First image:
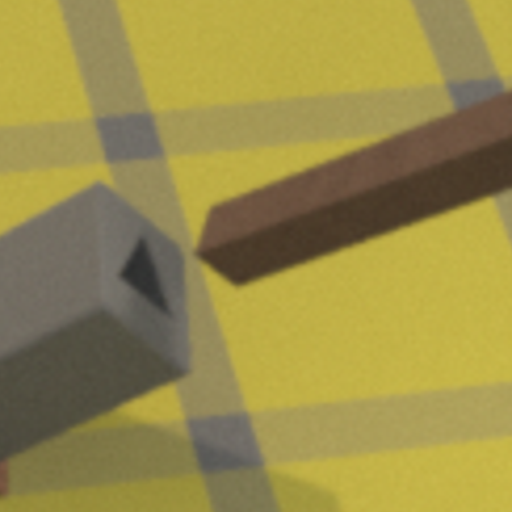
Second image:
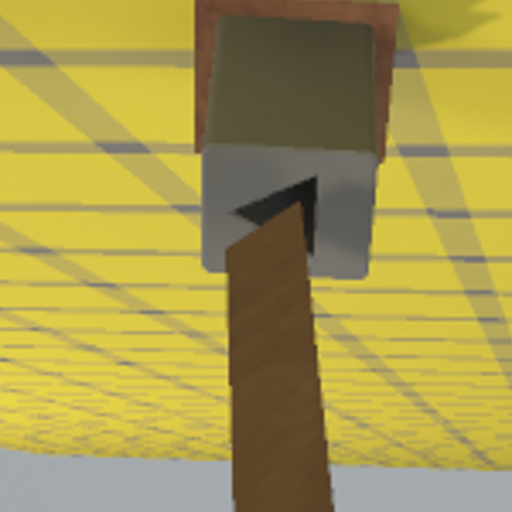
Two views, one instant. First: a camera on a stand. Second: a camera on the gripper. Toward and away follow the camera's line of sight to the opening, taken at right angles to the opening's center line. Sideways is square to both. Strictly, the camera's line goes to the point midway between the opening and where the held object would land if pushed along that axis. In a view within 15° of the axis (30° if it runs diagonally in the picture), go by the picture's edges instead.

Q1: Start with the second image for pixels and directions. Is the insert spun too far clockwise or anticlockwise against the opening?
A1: anticlockwise
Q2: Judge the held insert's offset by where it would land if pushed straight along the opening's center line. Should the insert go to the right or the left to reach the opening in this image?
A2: The right
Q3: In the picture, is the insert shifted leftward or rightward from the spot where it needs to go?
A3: It's shifted leftward.
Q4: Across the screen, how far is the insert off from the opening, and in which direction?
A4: 0.9 mm to the left
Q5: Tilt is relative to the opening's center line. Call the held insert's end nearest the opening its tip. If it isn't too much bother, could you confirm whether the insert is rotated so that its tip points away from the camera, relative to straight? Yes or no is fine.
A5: Yes
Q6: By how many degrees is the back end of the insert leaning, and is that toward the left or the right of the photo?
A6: 4°, toward the right.
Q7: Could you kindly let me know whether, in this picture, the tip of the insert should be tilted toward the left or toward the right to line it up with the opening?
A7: The tip should be tilted toward the right.
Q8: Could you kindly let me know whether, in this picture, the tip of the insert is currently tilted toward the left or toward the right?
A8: The tip is tilted toward the left.
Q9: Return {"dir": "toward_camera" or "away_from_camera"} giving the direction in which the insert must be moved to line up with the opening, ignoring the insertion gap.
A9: {"dir": "away_from_camera"}
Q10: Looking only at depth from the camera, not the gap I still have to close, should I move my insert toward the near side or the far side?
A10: Toward the far side.
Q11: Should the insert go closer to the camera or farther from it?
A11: Farther
